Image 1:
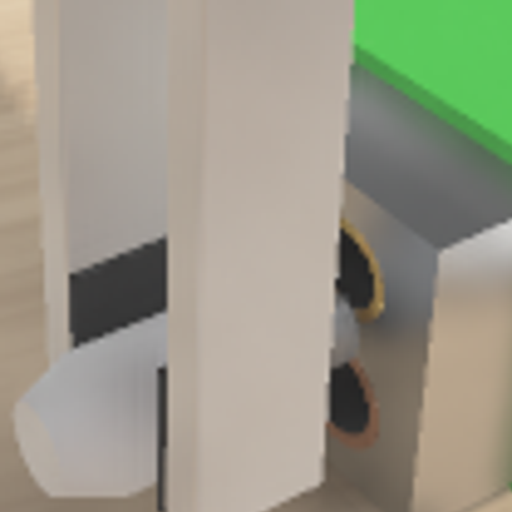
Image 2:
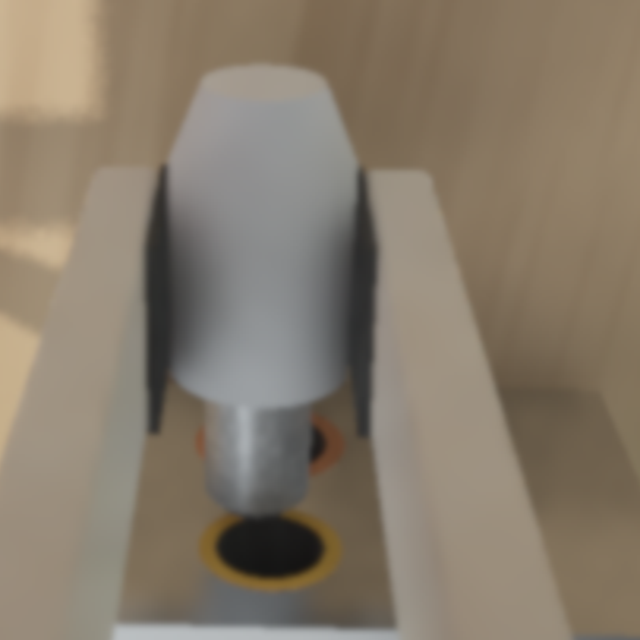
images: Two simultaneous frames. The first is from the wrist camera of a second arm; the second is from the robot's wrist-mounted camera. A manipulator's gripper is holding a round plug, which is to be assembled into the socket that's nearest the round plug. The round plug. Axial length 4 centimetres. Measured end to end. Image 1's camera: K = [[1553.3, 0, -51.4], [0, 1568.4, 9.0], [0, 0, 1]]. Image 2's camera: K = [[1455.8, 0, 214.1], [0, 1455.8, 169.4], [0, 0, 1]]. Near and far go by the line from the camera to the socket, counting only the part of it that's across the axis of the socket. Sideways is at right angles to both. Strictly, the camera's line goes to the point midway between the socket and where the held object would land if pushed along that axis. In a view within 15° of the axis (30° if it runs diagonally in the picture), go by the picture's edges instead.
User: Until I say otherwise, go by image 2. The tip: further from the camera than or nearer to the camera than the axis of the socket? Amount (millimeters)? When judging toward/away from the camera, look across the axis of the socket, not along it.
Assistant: Further, 6 mm
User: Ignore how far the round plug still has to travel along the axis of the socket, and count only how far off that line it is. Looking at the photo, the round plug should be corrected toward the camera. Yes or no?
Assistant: Yes
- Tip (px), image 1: (341, 316)
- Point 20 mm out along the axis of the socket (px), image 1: (200, 329)
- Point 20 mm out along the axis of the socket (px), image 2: (273, 345)
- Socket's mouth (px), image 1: (345, 267)
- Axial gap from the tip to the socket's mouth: 1 mm
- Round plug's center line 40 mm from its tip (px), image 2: (264, 84)
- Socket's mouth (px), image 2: (270, 547)
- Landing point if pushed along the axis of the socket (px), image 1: (350, 312)
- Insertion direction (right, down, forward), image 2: [0.00, 0.94, 0.34]
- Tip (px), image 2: (256, 499)
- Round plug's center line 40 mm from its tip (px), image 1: (38, 448)
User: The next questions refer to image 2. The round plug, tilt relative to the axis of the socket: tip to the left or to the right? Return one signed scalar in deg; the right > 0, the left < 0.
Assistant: -0.4
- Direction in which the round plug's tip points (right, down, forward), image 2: [-0.01, 0.94, 0.34]
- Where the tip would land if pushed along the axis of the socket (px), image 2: (256, 511)
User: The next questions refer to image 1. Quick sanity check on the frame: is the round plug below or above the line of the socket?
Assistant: Below
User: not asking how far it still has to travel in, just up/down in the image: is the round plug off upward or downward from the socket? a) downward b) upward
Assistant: a
